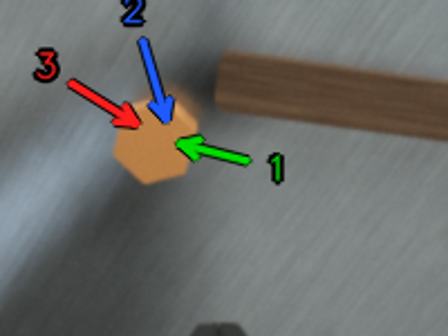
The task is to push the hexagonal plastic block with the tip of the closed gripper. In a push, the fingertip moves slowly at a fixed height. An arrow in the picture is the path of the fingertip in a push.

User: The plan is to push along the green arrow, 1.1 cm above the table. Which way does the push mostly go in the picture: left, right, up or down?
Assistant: left

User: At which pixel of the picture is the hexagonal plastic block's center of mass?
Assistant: (156, 138)

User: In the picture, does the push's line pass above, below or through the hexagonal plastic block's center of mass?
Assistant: Through it

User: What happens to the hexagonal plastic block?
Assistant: It slides along with almost no turn.
